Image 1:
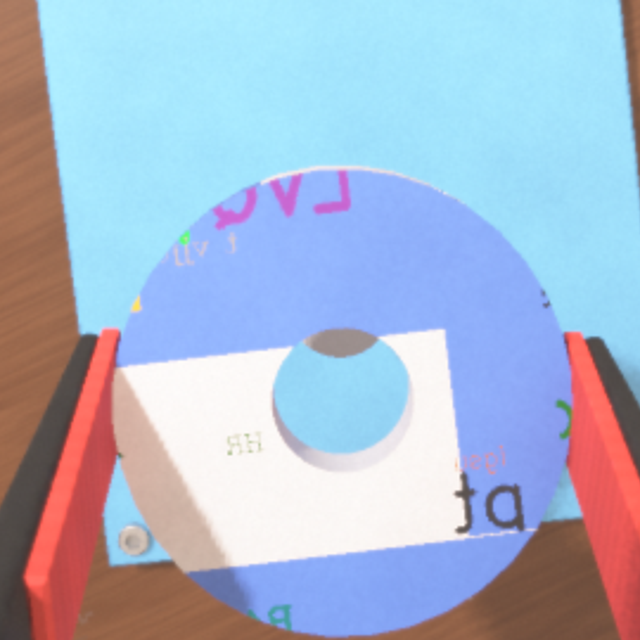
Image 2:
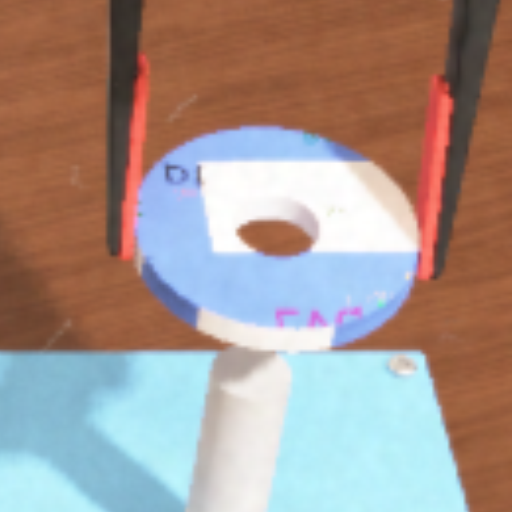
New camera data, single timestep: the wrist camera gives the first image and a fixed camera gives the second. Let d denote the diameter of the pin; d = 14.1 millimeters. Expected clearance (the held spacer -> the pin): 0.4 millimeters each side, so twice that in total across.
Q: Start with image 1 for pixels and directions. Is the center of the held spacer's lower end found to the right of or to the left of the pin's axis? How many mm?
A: 0.0 mm
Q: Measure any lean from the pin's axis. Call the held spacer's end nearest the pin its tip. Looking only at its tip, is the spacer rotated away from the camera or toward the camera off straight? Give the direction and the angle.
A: Away from the camera, 5°
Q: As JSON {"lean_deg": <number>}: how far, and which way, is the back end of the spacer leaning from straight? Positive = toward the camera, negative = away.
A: {"lean_deg": 5}
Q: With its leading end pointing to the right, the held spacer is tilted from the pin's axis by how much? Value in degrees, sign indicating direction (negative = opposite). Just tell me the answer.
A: -1
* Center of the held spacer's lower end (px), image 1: (341, 384)
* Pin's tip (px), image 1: (339, 306)
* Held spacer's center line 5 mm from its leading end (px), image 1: (342, 398)
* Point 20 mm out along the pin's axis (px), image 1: (340, 359)
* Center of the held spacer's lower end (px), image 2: (273, 249)
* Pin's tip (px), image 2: (251, 372)
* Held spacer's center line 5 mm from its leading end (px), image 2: (276, 227)
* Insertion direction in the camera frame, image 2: [-0.11, 0.77, 0.63]
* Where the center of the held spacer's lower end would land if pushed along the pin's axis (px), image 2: (250, 371)
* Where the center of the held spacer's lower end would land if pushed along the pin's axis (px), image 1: (339, 307)
